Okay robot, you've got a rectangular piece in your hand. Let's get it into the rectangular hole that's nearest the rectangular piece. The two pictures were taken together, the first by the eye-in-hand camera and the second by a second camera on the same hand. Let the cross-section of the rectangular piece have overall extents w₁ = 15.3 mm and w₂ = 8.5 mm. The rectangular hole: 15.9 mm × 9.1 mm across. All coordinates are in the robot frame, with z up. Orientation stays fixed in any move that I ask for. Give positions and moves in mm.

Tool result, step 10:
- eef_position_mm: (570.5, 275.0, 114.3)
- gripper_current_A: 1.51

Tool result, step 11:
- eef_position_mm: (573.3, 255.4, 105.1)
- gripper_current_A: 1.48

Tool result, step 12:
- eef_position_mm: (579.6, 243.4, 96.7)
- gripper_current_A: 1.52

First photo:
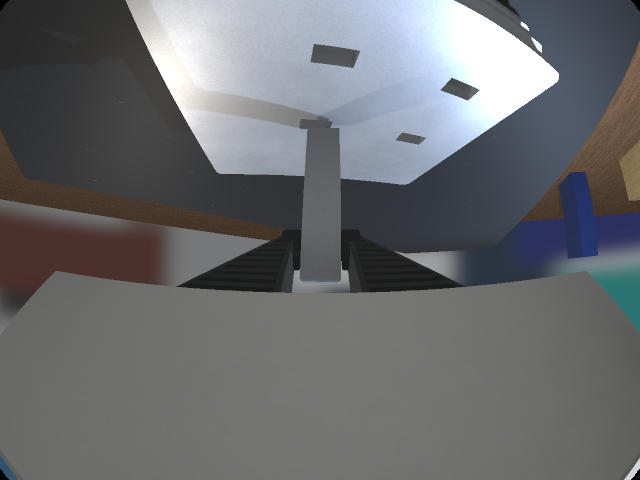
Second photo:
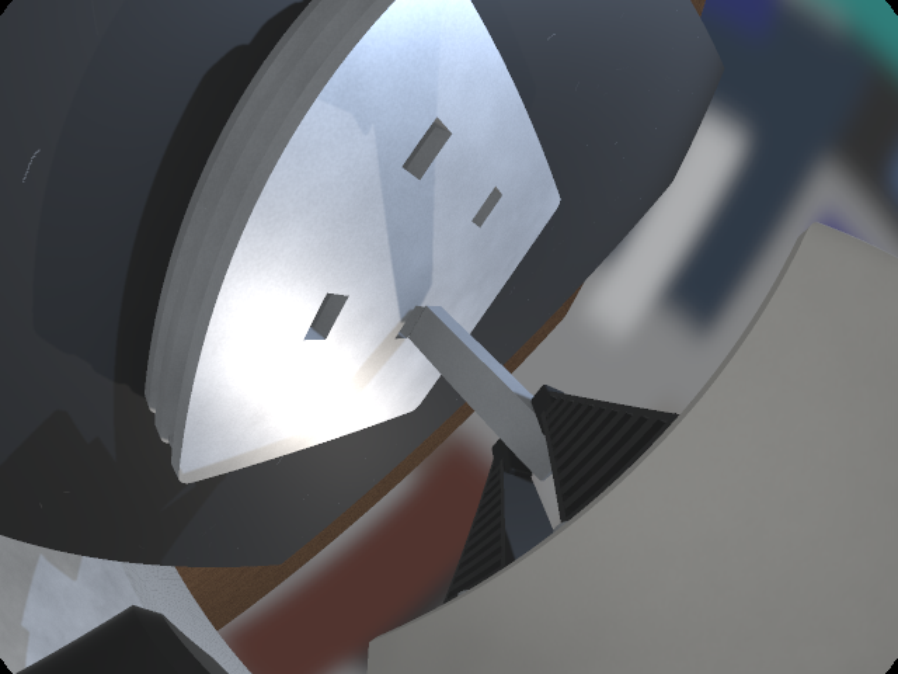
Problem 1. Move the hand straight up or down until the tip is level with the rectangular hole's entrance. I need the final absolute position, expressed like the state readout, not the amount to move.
(579.6, 243.4, 92.5)
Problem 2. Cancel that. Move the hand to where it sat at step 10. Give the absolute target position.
(570.5, 275.0, 114.3)
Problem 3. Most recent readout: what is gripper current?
1.52 A
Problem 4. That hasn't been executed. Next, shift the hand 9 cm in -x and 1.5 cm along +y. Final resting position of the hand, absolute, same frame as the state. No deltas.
(489.6, 258.4, 96.7)
